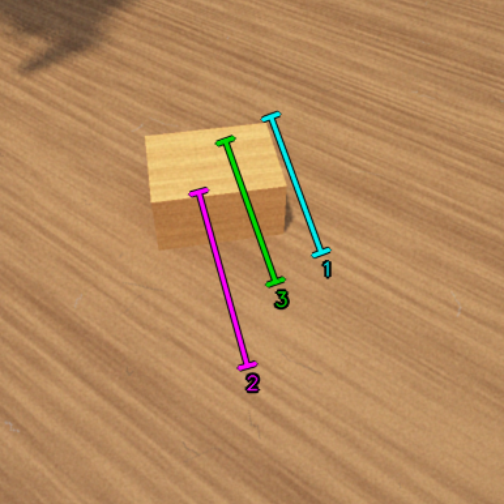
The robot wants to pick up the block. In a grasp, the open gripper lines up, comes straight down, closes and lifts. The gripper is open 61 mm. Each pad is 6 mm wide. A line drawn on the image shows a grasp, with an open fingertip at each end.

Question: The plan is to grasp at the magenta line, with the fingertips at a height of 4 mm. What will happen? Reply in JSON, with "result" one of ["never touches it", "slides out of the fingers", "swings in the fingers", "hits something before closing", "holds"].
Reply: {"result": "hits something before closing"}
